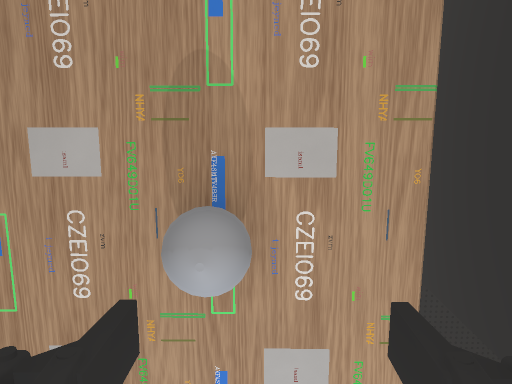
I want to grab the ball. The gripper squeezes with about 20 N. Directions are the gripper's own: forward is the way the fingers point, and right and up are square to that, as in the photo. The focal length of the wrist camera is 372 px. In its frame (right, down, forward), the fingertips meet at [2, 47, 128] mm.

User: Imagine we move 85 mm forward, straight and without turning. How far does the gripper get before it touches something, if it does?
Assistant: All the way

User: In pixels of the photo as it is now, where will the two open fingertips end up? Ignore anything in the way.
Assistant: [187, 248] and [339, 249]
